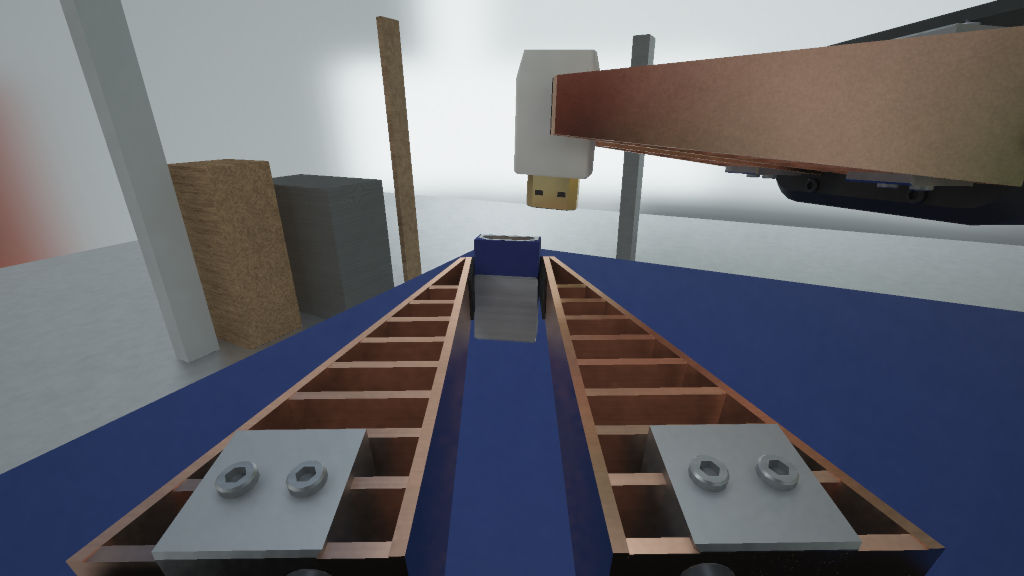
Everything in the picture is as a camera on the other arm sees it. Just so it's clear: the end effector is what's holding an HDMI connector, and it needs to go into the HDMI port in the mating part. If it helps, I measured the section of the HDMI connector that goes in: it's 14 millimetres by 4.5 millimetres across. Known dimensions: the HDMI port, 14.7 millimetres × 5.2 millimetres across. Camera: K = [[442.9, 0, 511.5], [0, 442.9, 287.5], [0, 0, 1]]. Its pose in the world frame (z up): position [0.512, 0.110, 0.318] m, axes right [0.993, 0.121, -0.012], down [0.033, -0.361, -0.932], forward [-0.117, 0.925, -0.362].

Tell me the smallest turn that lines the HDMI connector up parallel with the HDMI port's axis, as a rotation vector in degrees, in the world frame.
[-7, -1, 0]

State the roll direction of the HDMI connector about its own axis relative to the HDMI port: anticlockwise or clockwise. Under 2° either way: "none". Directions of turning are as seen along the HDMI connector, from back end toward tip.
Clockwise

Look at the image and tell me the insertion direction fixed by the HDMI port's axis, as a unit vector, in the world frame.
[-0.02, -0.08, -1.00]

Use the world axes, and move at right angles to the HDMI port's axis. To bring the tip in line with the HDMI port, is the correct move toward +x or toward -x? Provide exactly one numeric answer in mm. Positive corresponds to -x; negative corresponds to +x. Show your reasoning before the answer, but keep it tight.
Move to the right ≈ -11.7 mm, along [1.00, 0.08, -0.03]
Move away from the viewer ≈ 0.5 mm, along [-0.08, 0.99, -0.08]
x: -11.7 × 1.0 + 0.5 × -0.08 = -11.7 mm
Answer: 11.7

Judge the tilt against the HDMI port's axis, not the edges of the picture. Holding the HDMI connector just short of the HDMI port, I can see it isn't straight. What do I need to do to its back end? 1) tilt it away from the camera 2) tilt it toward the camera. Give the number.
1

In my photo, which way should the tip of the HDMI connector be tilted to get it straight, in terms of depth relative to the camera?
Toward the camera

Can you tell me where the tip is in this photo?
(551, 207)

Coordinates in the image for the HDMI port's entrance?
(508, 238)

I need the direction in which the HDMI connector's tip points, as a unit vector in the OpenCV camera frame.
[-0.02, 0.92, 0.40]

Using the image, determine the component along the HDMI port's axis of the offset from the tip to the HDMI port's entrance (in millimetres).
8.9

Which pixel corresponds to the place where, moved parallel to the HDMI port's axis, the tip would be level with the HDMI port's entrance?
(549, 239)
